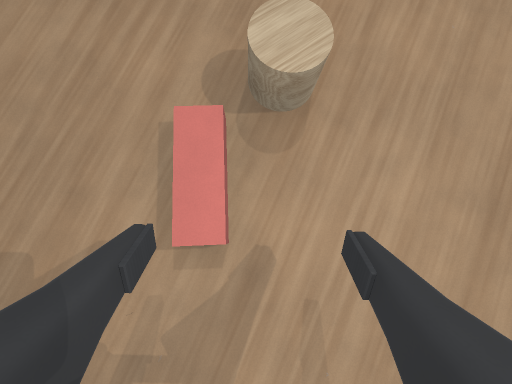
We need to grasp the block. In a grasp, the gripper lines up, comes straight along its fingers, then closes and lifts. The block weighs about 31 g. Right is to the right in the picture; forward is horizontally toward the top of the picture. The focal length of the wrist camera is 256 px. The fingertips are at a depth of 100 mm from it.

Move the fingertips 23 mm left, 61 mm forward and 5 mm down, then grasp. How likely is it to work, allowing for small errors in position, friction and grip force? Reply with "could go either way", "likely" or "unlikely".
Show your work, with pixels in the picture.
Open fingertips: [116, 98] and [281, 105]
Their height above the table: 39 mm
Way in: clear.
Between the pads: nothing. They close 21 mm short of it.
Answer: unlikely
